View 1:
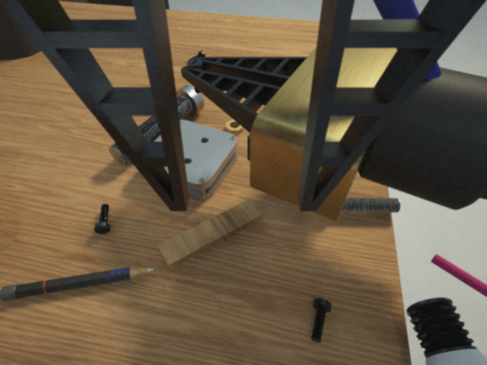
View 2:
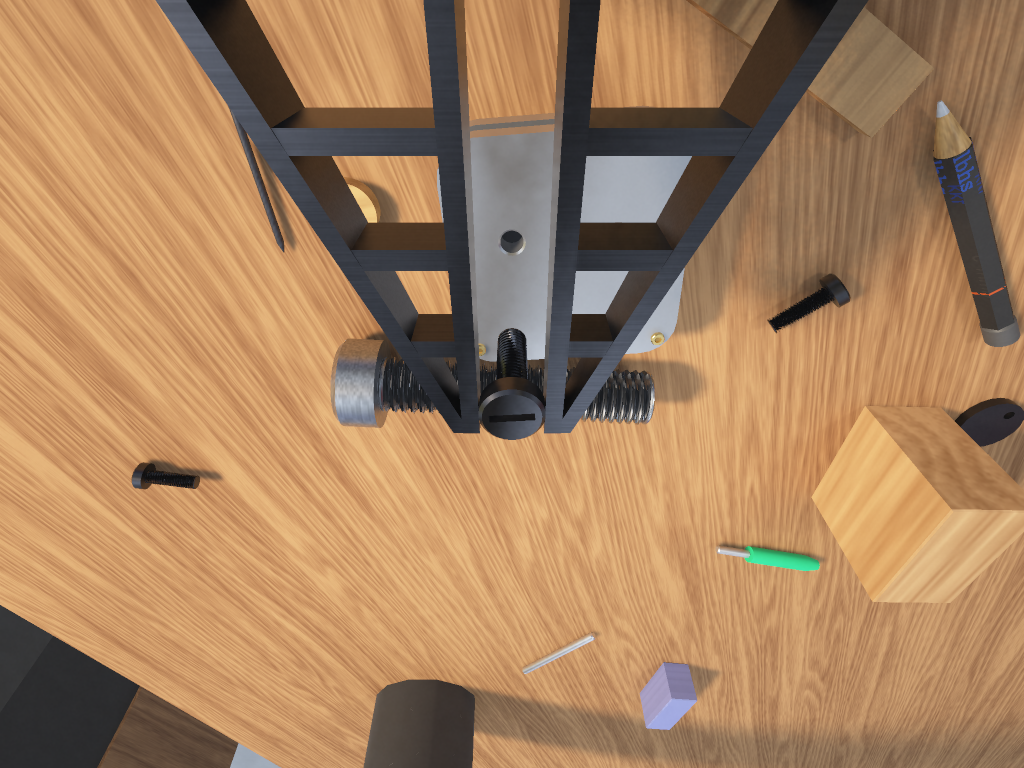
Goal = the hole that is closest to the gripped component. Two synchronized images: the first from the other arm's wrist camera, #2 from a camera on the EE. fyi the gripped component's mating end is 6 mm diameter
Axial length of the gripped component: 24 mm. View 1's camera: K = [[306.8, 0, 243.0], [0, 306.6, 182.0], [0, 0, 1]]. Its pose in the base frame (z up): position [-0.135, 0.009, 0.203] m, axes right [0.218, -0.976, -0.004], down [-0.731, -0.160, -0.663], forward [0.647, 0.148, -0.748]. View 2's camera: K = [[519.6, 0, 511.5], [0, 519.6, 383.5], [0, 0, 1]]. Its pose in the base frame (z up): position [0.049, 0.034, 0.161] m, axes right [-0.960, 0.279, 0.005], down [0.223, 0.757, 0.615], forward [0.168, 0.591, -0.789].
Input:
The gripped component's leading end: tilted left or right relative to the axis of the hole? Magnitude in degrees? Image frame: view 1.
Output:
0°
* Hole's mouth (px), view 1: [204, 140]
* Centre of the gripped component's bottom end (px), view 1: [198, 91]
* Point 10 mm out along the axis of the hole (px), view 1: [203, 131]
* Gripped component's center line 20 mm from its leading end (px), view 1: [195, 67]
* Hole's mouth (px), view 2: [511, 242]
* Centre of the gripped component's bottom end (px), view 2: [512, 339]
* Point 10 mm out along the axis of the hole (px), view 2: [512, 257]
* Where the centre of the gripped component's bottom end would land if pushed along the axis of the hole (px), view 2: [511, 243]
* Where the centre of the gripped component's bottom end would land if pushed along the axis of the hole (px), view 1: [204, 139]
